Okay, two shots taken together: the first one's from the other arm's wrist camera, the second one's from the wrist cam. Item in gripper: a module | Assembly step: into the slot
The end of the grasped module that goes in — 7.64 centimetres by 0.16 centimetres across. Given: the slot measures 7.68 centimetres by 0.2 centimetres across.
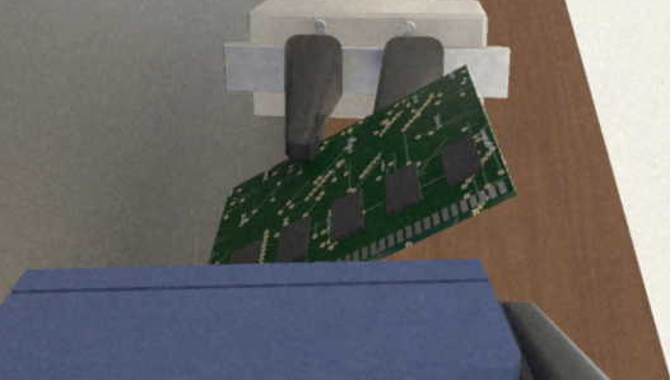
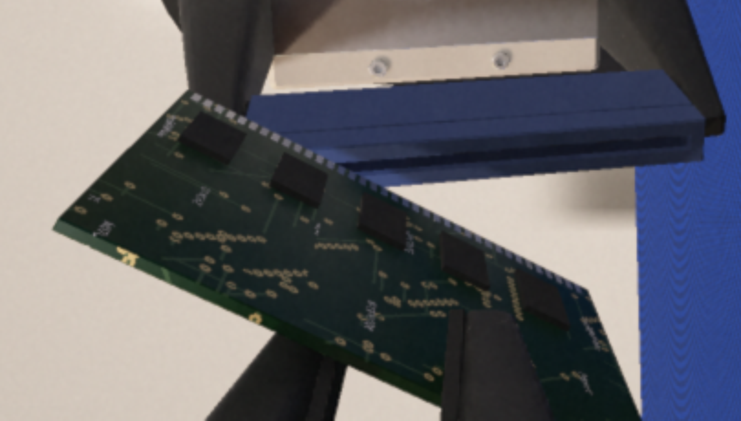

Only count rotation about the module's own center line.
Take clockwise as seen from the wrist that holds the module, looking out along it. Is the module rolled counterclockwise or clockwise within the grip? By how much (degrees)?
clockwise, 30.0°
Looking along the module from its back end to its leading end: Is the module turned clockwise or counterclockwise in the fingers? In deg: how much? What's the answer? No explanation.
clockwise, 30.0°
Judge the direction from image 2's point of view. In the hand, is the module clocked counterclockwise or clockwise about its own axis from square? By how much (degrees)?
clockwise, 30.0°
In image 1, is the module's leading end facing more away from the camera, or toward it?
toward
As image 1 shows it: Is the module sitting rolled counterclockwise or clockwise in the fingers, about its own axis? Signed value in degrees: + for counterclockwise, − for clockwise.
30.0
